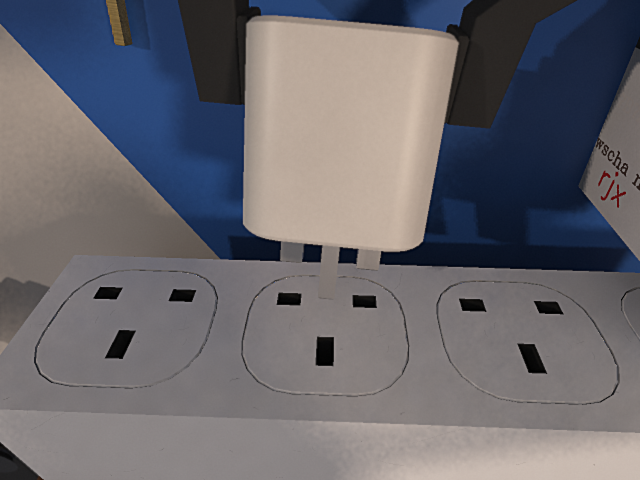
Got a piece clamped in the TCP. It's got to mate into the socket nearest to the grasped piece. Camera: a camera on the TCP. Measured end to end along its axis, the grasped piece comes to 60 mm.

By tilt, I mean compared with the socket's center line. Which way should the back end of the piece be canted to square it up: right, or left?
It should be canted left.
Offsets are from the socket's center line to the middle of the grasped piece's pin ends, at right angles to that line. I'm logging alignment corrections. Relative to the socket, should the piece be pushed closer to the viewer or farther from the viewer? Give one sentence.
It should be pushed closer to the viewer.
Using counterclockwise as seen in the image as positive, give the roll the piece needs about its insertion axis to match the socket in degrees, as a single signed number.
2.1
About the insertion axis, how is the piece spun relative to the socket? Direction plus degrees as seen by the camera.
CW 2.1°
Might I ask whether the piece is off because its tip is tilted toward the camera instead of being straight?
Yes
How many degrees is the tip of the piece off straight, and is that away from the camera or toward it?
20.0°, toward the camera
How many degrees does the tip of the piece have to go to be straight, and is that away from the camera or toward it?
20.0°, away from the camera
